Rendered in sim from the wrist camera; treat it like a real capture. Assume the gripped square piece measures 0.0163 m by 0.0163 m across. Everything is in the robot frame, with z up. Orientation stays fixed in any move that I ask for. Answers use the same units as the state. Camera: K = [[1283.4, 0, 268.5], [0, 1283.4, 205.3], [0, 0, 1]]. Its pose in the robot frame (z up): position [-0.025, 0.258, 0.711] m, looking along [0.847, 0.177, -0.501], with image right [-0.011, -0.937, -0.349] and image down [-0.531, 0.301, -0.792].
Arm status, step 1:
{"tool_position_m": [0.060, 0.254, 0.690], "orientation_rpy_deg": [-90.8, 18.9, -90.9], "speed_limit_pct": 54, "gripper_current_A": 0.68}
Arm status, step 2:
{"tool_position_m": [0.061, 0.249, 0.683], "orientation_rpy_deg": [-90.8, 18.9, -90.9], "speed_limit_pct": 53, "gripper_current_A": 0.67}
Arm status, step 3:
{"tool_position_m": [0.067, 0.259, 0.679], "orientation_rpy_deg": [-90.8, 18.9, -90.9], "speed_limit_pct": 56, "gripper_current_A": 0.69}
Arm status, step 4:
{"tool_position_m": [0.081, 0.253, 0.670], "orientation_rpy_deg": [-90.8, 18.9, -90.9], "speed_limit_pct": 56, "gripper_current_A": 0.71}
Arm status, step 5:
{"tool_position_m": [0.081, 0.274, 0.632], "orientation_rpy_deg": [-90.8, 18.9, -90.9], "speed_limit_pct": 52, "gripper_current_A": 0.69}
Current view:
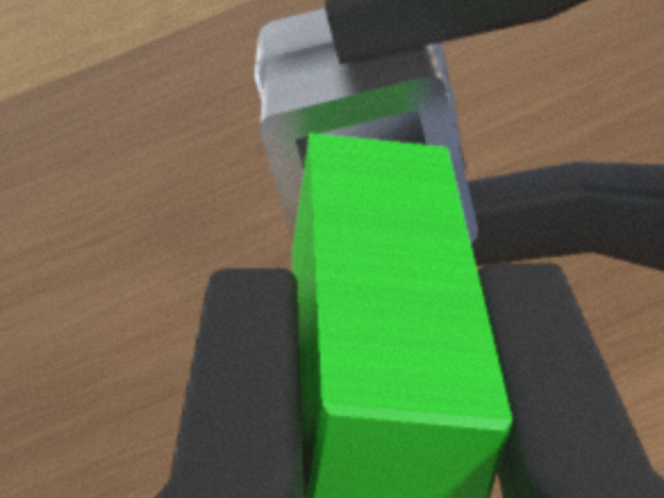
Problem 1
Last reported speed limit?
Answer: 52%

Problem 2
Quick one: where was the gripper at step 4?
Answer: [0.081, 0.253, 0.670]

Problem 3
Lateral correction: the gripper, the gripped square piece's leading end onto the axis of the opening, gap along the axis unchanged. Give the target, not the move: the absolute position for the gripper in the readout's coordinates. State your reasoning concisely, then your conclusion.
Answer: Now at [0.081, 0.274, 0.632]
Move by [-0.001, 0.000, -0.005]
x: 0.081 - 0.001 = 0.080
y: 0.274 + 0.000 = 0.274
z: 0.632 - 0.005 = 0.627
Final answer: [0.080, 0.274, 0.627]

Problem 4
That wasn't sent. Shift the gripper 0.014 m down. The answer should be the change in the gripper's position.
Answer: [0.000, 0.000, -0.014]
